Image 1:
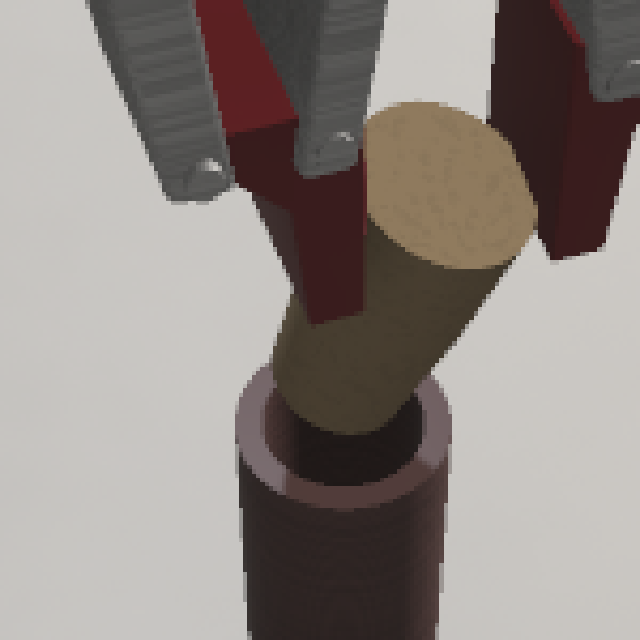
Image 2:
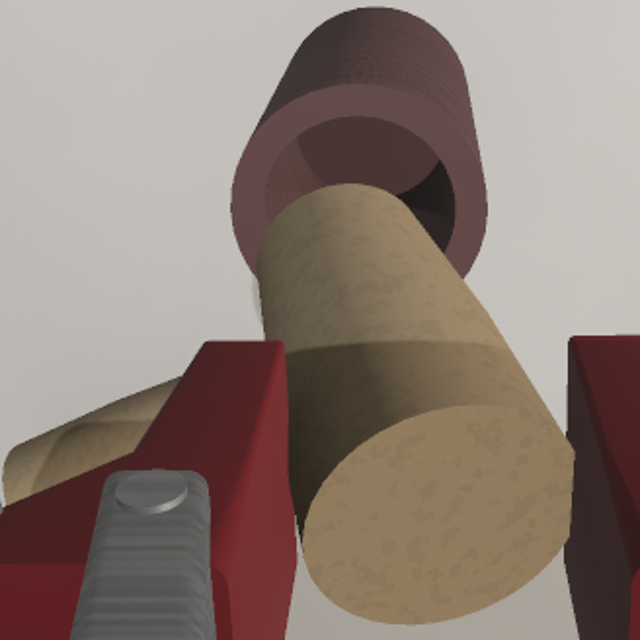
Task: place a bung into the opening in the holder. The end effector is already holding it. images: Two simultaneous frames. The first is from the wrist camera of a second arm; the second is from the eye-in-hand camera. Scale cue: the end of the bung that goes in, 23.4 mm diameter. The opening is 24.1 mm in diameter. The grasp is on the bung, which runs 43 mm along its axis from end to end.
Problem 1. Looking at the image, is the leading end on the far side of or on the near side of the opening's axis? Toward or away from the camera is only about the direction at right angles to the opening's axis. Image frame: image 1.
Near side
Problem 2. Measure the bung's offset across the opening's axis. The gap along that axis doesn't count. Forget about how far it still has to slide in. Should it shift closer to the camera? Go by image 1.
No
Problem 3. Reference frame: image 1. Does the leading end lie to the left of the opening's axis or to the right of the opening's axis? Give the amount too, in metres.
Left, 0.0009 m
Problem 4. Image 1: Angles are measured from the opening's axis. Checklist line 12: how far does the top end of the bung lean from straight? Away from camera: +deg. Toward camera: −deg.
-7°
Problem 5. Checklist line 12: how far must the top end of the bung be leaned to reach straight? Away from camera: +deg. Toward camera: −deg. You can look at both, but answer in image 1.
7°
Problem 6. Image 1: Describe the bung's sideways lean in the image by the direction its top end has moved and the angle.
Right, 18°
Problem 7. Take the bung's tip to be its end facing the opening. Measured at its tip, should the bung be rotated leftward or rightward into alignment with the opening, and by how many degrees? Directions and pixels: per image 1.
Rightward, 18°
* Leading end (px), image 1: (337, 374)
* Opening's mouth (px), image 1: (343, 421)
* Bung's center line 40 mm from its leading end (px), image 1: (438, 197)
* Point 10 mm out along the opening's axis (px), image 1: (343, 376)
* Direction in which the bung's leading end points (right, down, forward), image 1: [-0.33, 0.35, 0.87]
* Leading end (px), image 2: (340, 258)
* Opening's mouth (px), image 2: (358, 210)
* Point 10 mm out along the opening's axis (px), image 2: (354, 237)
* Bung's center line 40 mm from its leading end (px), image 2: (437, 499)
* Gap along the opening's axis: 0.0127 m
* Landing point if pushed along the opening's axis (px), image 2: (347, 223)
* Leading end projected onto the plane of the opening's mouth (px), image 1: (337, 432)
